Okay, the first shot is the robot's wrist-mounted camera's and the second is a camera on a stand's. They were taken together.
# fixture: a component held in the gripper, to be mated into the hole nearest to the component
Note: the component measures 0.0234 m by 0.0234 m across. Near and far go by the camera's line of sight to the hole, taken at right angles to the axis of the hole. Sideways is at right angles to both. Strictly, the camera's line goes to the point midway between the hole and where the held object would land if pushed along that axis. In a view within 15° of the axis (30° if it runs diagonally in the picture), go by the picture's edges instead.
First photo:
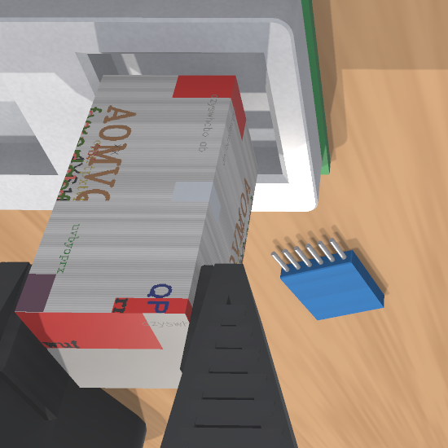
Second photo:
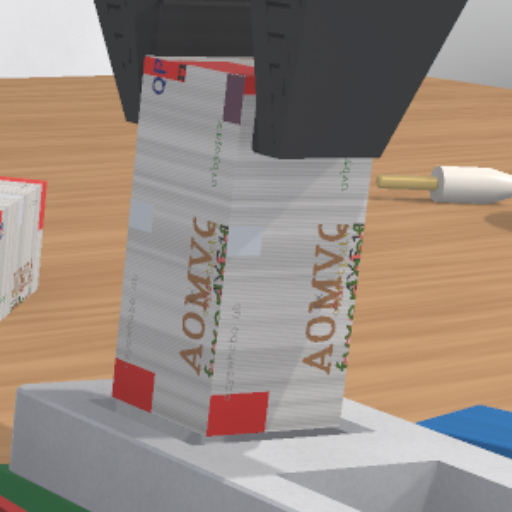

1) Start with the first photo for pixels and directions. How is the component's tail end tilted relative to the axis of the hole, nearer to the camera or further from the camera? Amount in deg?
0°
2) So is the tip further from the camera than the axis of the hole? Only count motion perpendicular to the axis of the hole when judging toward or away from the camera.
yes
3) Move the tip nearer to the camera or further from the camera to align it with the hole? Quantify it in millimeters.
0.7 mm nearer
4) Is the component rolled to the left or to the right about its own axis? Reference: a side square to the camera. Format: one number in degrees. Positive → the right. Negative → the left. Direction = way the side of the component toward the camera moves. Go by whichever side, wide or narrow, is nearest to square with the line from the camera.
-24
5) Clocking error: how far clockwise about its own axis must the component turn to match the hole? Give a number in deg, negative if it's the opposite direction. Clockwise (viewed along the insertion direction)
0
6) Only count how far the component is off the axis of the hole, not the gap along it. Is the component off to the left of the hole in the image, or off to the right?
It's off to the left.
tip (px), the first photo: [186, 125]
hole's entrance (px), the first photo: [192, 124]
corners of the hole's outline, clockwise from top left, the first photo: [85, 58], [257, 58], [282, 179], [139, 178]
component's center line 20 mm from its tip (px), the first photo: [165, 205]
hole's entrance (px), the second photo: [217, 410]
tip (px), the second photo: [224, 411]
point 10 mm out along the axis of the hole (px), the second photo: [225, 342]
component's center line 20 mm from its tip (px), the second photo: [239, 274]
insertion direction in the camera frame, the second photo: [-0.07, 0.96, 0.28]
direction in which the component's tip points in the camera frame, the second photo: [-0.07, 0.96, 0.28]
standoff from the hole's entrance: 0.1 mm
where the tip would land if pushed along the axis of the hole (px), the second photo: [224, 412]
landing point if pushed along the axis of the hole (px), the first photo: [186, 124]
